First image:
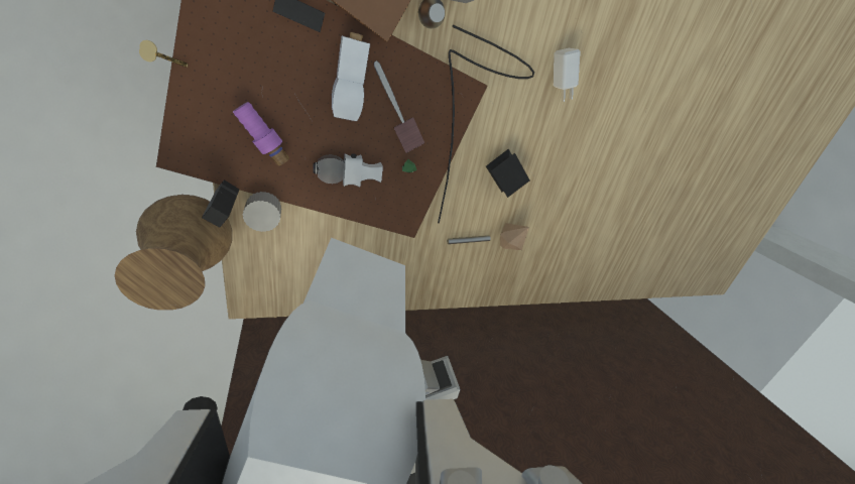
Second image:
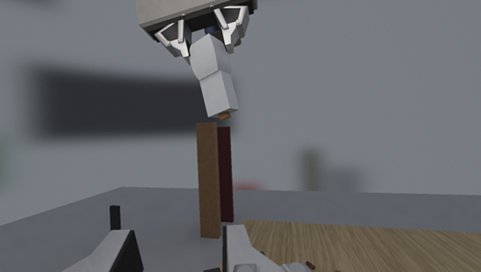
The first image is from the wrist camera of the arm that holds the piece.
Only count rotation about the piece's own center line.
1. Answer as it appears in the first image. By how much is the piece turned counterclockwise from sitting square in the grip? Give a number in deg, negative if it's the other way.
-23.9
